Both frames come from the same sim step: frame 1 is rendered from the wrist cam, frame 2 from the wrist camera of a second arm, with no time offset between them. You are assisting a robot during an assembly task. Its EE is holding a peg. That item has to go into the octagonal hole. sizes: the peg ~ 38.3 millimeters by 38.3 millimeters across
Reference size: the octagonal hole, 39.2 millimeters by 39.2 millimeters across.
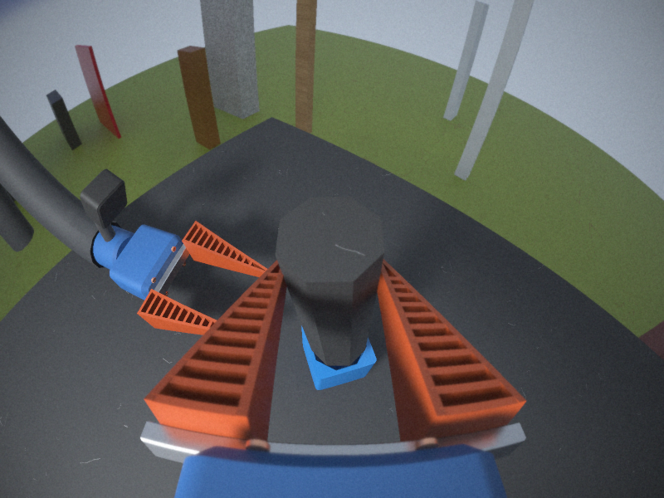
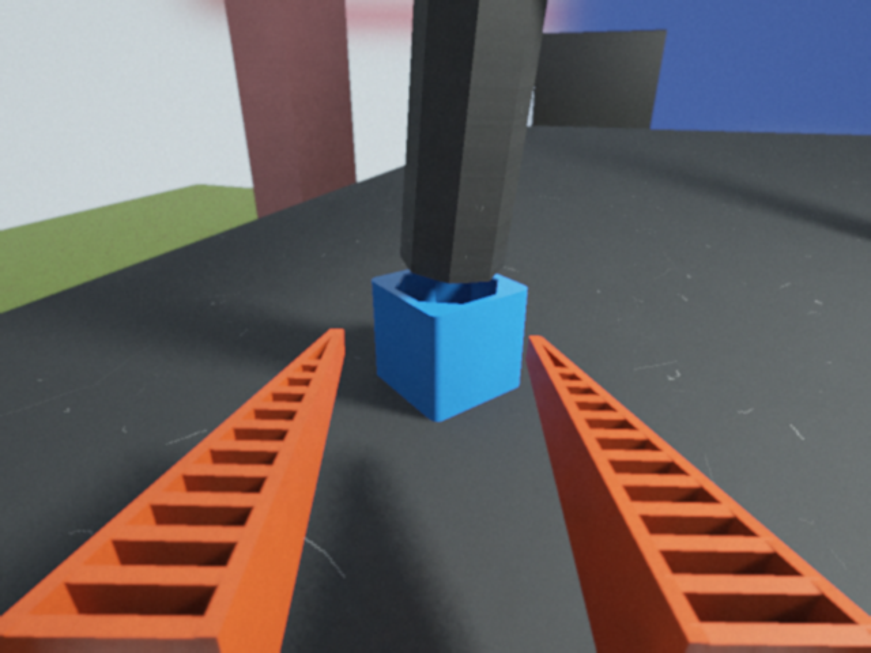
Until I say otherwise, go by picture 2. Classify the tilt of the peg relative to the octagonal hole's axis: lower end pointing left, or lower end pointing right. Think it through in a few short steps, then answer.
Lower end at (451, 261)
50 mm back along its center line: (466, 128)
If it were straight, that would be at (453, 126)
The difference has a component of 12.1 px right
At about 2.86 px/mm, that's 12.1 / 2.86 = 4.2 mm
Its top leans asin(4.2 / 50) = 5° that way, so its lower end points left
So: left
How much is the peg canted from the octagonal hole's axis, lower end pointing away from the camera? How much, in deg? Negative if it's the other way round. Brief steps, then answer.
If it were straight, the peg would be seen about 71° from end-on
It's seen about 67° from end-on
Its top leans 71 - 67 = 4° towards the camera, so its lower end points away from the camera
So: 4
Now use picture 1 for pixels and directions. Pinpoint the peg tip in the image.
(338, 340)
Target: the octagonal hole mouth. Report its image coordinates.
(338, 343)
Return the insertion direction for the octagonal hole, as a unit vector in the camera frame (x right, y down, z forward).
[-0.06, 0.60, 0.79]
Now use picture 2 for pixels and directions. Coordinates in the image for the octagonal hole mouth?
(447, 283)
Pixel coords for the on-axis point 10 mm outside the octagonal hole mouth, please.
(448, 260)
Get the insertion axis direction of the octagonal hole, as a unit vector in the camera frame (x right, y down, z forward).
[0.00, 0.90, 0.43]
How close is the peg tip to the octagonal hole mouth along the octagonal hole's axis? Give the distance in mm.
9.7 mm
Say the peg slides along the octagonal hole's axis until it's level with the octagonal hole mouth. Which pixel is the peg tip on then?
(451, 284)
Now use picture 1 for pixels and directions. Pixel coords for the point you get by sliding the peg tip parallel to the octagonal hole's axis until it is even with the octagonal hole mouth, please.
(337, 344)
